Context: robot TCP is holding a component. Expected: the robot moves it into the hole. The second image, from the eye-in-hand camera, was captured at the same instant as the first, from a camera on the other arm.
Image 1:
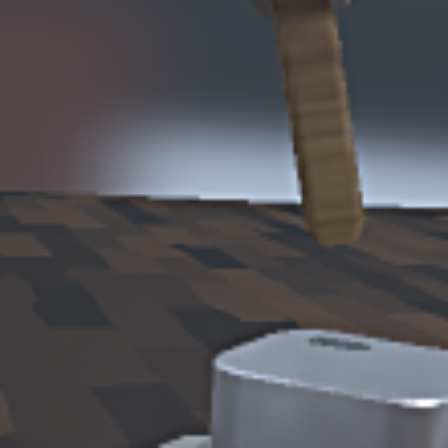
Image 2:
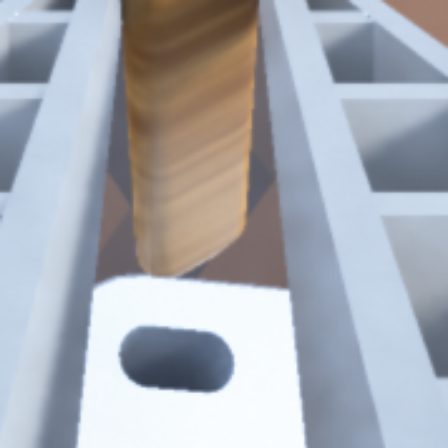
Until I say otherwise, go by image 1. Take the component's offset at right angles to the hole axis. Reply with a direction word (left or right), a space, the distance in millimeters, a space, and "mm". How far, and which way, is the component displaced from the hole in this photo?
left 1 mm
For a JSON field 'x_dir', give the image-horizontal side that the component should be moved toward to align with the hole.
right
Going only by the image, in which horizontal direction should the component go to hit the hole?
Rightward
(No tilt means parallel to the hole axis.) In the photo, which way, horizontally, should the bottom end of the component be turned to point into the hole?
Left
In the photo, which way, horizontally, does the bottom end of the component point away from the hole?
Right
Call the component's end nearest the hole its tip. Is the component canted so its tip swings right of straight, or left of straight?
Right
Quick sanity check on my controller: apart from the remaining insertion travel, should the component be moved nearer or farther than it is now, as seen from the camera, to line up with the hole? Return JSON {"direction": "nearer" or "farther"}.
{"direction": "nearer"}
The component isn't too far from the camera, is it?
Yes, it is.
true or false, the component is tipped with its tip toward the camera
true
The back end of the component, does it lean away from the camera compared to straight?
Yes
